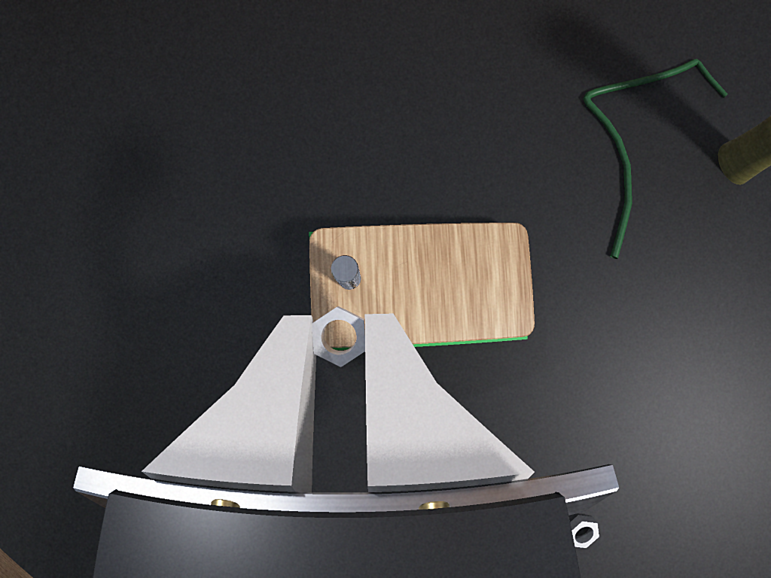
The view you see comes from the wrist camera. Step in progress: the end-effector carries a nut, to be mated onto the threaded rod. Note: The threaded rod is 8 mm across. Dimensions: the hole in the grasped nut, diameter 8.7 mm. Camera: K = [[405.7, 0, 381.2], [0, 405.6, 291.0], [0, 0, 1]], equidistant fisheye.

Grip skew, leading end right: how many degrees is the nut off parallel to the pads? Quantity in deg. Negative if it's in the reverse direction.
0
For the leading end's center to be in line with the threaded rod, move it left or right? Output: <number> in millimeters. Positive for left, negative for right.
-0.5
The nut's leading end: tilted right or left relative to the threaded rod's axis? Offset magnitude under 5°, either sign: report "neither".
neither
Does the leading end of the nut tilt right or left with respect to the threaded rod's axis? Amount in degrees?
0°
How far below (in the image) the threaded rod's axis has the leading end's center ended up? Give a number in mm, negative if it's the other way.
18.2
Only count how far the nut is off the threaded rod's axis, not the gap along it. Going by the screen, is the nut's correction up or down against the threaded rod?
The correction is up on the screen.
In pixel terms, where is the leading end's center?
(340, 334)
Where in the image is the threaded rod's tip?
(344, 268)
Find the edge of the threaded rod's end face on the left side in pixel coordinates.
(331, 268)
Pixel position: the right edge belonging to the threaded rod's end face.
(358, 268)
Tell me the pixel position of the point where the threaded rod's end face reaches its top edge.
(344, 255)
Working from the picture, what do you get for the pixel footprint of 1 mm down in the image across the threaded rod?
3.5
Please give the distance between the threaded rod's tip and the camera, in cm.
11.4 cm
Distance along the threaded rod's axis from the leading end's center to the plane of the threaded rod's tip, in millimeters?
Can't tell exactly when looking along the axis: probably 0 to 11 mm. A look from the side would settle it.
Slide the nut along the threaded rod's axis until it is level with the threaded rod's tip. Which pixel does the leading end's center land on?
(342, 333)
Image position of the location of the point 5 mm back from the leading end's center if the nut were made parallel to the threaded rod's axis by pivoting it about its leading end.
(339, 335)
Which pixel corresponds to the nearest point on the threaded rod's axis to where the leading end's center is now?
(342, 265)
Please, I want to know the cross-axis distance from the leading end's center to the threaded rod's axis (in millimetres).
18.2 mm
